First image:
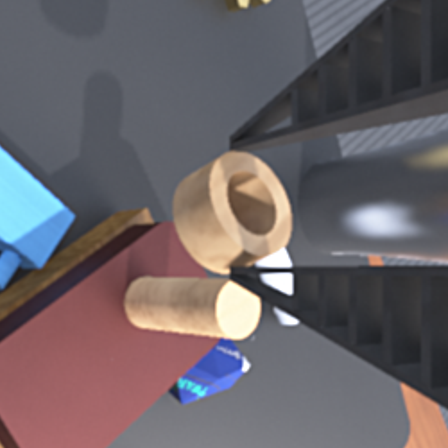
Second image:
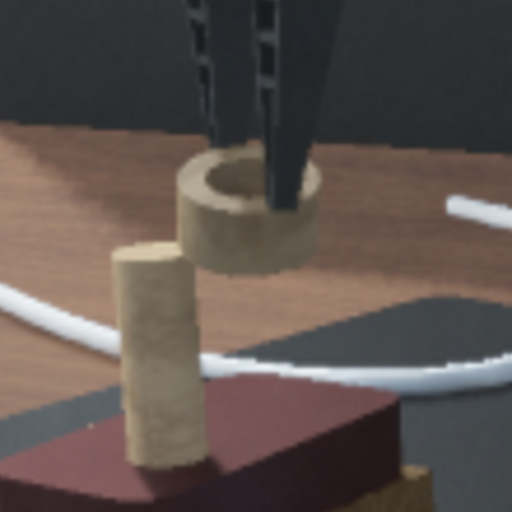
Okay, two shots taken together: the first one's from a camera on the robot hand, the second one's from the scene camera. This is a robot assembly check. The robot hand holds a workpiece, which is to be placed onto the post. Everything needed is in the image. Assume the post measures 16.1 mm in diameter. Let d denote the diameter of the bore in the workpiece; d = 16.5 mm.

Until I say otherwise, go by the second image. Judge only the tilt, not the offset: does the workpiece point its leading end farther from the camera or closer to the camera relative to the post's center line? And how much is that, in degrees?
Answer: 17° farther
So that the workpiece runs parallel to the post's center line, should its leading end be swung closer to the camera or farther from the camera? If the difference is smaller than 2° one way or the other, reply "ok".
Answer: Closer
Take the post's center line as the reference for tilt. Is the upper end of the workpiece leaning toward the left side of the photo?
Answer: No
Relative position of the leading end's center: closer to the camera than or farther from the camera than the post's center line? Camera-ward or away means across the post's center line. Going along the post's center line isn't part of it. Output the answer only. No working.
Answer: Closer
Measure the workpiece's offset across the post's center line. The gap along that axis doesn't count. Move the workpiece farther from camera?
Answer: Yes
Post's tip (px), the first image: [238, 308]
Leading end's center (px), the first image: [213, 222]
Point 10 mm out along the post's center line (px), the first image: [266, 310]
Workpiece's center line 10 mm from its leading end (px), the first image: [241, 208]
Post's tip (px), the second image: [151, 251]
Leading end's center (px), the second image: [248, 243]
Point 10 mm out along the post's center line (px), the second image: [147, 201]
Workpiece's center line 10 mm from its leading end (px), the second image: [248, 196]
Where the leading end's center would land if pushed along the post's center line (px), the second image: [250, 263]
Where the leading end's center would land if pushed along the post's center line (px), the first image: [202, 223]
